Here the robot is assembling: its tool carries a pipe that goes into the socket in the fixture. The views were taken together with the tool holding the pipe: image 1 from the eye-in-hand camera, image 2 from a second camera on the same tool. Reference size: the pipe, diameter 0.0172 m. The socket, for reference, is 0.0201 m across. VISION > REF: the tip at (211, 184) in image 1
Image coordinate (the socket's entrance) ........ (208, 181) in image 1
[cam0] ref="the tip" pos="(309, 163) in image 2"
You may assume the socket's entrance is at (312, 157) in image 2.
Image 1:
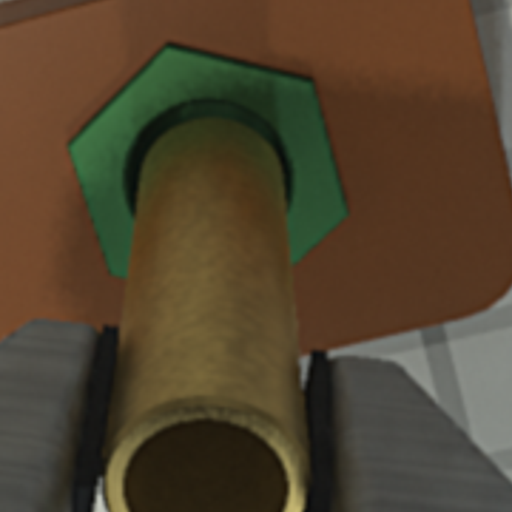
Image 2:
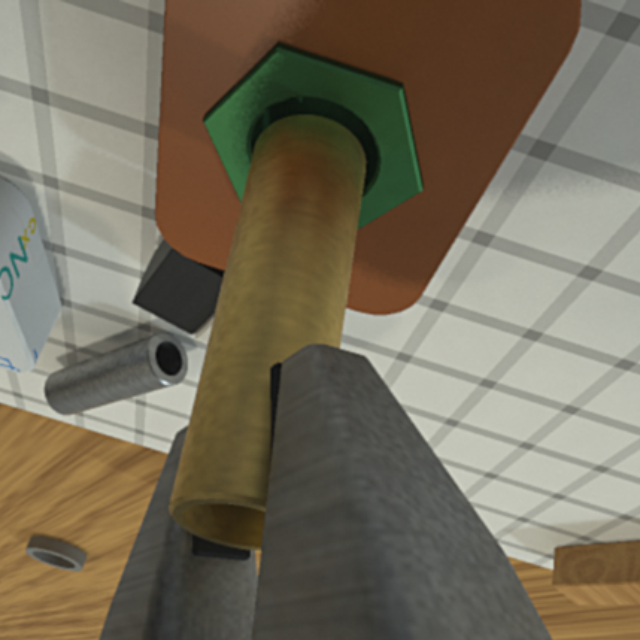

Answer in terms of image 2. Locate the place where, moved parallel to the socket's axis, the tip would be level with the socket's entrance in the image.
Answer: (311, 154)
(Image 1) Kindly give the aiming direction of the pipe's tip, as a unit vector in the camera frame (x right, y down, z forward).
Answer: [0.02, -0.39, 0.92]
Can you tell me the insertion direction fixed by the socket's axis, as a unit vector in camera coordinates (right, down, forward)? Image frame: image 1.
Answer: [0.04, -0.32, 0.95]
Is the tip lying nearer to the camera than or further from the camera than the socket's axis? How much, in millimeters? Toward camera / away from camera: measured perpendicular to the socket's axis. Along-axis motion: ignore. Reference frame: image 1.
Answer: nearer, 0.4 mm
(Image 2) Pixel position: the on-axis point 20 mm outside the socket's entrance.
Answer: (283, 254)
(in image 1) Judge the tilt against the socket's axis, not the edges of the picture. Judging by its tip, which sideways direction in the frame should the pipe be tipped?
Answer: Right
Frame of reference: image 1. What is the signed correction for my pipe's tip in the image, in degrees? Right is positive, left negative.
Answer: 2°
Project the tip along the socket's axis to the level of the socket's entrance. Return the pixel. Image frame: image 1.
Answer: (212, 178)
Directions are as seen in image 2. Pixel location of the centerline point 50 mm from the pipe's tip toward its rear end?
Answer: (253, 455)
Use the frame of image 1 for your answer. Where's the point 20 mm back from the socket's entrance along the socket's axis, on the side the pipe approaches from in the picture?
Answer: (202, 244)
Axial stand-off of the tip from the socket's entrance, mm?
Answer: 2.0 mm
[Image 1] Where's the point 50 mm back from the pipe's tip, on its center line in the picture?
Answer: (207, 422)
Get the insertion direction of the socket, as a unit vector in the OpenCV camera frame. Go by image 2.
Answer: [0.24, -0.86, 0.44]
